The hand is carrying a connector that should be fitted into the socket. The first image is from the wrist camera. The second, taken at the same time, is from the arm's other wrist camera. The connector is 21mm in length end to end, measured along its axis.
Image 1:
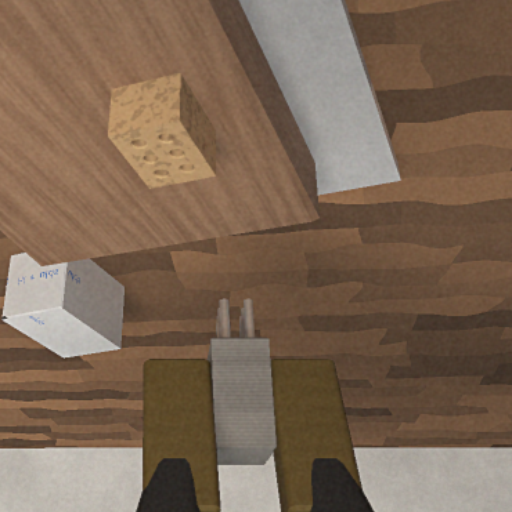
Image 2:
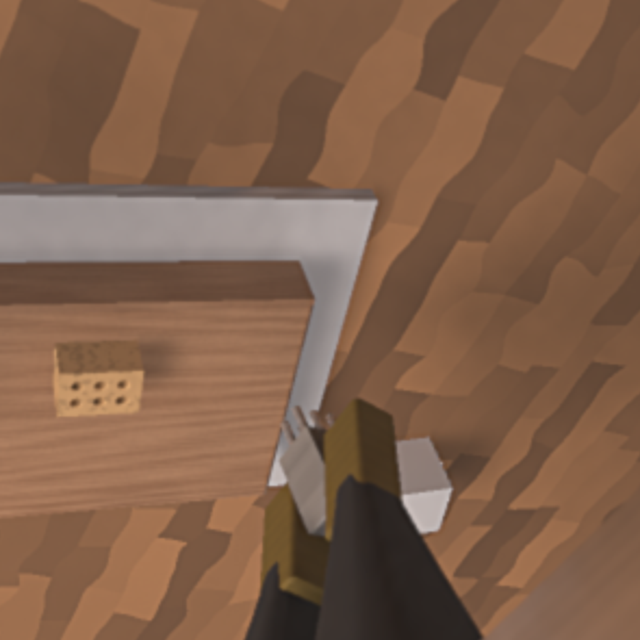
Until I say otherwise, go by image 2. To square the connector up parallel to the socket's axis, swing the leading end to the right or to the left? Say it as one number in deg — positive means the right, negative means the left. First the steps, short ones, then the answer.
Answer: Leading end at (307,419)
10 mm back along its center line: (328,465)
If it were straight, that would be at (323,466)
The difference has a component of 4.7 px to the right
At about 6.41 px/mm, that's 4.7 / 6.41 = 0.7 mm
Its tail end leans asin(0.7 / 10) = 4° that way, so its leading end points to the left
Answer: 4
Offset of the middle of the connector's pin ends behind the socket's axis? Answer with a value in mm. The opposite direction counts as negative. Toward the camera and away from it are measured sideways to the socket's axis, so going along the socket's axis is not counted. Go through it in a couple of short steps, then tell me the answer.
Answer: Image 2: leading end at (307,419), socket at (100,394)
Image 1: leading end at (234,308), socket at (163,156)
Let g be the gap along the axis, d the offset away from image 2's camera, and s the offset to the right in image 2
s ≈ 30.4 mm
In image 2 it looks 9.7 mm out along the axis: 0.72 g + 0.69 d - 0.09 s = 9.7
In image 1 it looks 11.3 mm across the axis (right is positive): -0.76 d + 0.65 s = 11.3
Solving: g = 6.6 mm, d = 11.1 mm
Answer: 11.1
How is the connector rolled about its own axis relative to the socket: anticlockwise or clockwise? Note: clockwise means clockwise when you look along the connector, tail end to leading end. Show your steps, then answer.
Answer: Across its leading end, its midline runs from (300,429) to (314,410)
Matched to the socket, that would run from (304,429) to (310,410)
So it's rolled about 23° clockwise
Answer: clockwise
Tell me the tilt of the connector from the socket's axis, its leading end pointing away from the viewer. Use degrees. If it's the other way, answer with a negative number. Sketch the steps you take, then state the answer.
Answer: If it were straight, the connector would be seen about 50° from end-on
It's seen about 51° from end-on
Its tail end leans 51 - 50 = 1° away from the viewer, so its leading end points toward the viewer
Answer: -1
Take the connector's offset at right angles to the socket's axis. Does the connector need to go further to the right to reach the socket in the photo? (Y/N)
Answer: N
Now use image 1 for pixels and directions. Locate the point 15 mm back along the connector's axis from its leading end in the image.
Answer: (239,410)
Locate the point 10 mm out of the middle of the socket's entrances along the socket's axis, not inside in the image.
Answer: (161,227)
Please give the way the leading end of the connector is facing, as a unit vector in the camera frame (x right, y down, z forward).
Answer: [0.00, -0.87, 0.50]
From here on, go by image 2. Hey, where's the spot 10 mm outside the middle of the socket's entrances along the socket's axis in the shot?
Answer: (108,442)
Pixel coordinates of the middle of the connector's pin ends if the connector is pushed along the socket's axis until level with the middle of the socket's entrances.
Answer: (297,392)
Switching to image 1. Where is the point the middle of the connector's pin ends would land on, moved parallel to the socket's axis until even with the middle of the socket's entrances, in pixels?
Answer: (233,270)
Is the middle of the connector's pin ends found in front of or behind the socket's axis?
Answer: behind
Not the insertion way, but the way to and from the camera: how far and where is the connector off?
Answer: 31.0 mm too far from the camera
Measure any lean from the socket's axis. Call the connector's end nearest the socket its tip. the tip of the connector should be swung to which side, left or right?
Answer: right
